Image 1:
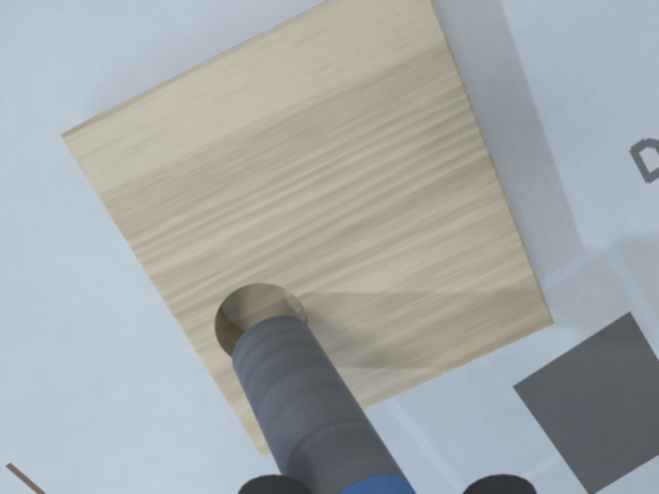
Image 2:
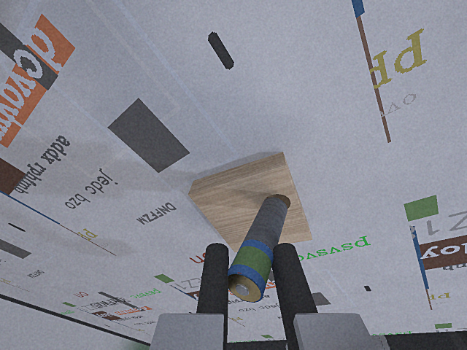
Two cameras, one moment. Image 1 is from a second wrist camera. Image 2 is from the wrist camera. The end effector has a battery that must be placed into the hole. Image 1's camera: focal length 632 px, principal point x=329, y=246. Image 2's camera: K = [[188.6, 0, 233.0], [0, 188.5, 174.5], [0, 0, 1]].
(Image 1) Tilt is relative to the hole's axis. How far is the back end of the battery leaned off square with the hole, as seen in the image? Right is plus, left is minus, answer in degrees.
19°

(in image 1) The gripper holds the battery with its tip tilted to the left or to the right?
The tip is tilted to the left.

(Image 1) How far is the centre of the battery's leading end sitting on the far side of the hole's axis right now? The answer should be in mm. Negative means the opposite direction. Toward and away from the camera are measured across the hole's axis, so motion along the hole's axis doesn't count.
2.5

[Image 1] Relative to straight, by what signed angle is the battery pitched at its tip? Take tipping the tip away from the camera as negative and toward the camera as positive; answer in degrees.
+11°

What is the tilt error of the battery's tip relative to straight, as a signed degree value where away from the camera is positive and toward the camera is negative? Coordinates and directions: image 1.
-11°
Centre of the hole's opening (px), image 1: x=261, y=326
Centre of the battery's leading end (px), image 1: x=272, y=349
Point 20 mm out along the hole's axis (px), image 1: x=260, y=372
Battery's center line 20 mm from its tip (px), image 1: x=307, y=413
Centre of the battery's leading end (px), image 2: x=274, y=207
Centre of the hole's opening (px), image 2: x=276, y=203
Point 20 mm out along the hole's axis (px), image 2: x=279, y=225
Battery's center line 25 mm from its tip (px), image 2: x=265, y=230
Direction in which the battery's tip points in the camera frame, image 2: [0.40, -0.40, 0.82]
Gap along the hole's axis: 6.5 mm
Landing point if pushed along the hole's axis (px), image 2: x=273, y=201
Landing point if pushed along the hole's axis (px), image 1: x=272, y=335

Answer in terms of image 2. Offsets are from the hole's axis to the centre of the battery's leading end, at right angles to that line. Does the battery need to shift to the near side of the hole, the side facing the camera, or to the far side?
far

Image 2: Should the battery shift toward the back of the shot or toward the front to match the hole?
Toward the back
